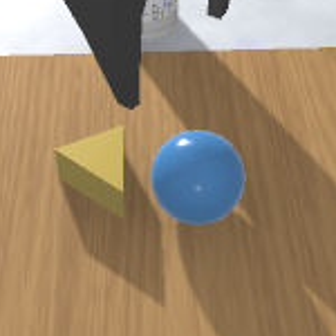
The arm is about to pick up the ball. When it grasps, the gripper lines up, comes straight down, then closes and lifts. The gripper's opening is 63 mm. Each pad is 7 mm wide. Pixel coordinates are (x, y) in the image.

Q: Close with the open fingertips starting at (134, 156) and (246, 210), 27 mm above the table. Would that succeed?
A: Yes.
